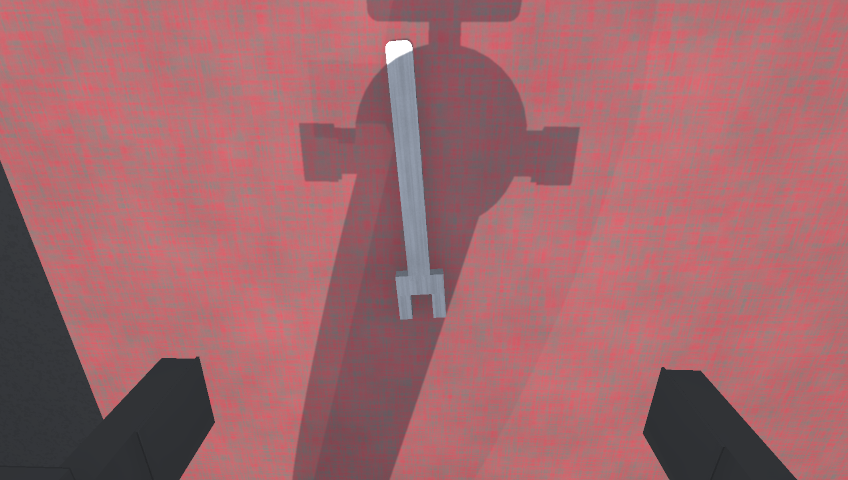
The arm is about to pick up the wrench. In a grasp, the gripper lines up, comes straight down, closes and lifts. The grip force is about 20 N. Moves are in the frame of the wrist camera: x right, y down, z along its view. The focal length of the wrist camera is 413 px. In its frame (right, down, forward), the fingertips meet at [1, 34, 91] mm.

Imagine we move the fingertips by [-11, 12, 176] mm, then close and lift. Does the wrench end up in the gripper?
Yes

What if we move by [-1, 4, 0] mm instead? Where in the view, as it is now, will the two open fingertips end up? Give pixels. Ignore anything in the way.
[204, 407] and [647, 418]

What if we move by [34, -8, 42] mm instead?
[381, 317] and [686, 324]

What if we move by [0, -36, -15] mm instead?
[166, 224] and [695, 233]

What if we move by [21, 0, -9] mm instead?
[287, 406] and [782, 419]

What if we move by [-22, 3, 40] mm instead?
[203, 352] and [510, 359]
